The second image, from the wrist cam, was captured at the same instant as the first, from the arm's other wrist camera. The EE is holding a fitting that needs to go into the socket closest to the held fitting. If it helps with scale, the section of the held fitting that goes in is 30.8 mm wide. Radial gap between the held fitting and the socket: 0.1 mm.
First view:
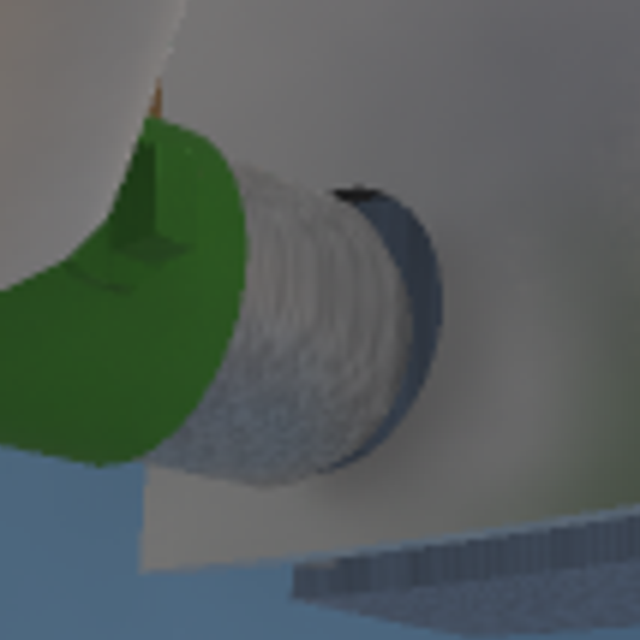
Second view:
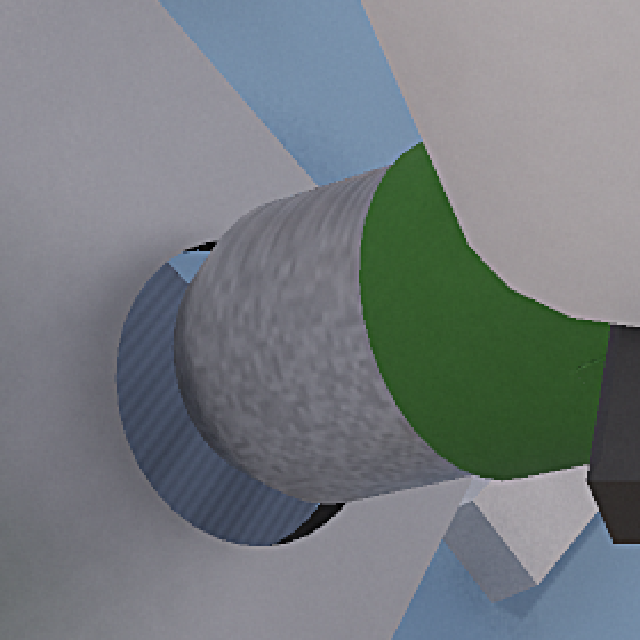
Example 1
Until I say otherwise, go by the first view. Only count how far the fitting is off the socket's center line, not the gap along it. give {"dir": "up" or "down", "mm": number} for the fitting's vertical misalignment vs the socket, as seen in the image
{"dir": "down", "mm": 2}
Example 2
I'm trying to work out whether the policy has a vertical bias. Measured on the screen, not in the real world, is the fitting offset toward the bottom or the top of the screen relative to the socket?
Bottom
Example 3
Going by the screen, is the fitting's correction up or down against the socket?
The correction is up on the screen.
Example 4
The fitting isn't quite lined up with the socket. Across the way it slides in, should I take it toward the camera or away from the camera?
away
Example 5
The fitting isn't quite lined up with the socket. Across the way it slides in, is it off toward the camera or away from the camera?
toward
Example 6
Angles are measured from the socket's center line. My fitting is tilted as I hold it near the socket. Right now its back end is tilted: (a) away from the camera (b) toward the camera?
a
